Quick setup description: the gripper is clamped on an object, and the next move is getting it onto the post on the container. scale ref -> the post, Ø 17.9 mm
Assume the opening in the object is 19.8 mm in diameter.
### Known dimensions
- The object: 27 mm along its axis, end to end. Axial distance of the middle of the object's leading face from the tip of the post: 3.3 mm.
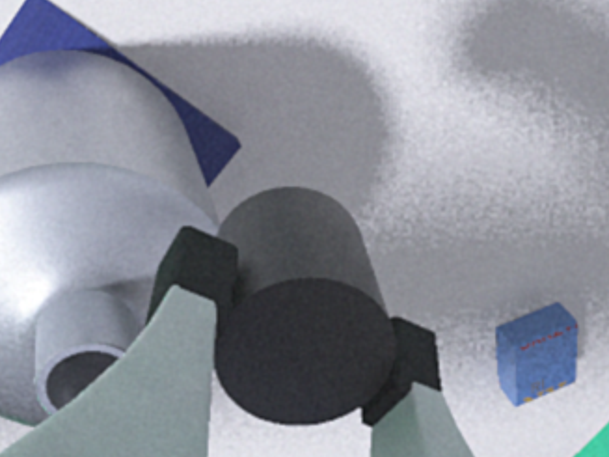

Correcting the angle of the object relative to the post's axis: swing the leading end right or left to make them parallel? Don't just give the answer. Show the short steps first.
Leading end at [288, 256]
20 mm back along its center line: [300, 325]
If it were straight, that would be at [322, 324]
The difference has a component of 21.3 px left
At about 7.07 px/mm, that's 21.3 / 7.07 = 3.0 mm
Its tail end leans asin(3.0 / 20) = 9° that way, so its leading end points right
=> Left
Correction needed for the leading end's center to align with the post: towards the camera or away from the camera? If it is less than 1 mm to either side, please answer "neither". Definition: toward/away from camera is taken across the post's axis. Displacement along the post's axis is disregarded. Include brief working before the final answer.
Leading end at [288, 256], post at [91, 386]
Gap along the axis ≈ 3.3 mm
Pushed straight on, it lands at [284, 246]
Its miss has a component of 92.0 px towards the camera
Scale that way ≈ 5.07 px/mm
Offset = 92.0 / 5.07 = 18.1 mm
=> Away
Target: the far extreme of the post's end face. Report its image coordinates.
[105, 425]
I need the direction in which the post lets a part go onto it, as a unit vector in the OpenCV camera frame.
[-0.28, -0.57, 0.77]
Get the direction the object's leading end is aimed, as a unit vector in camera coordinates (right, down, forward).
[-0.13, -0.58, 0.80]
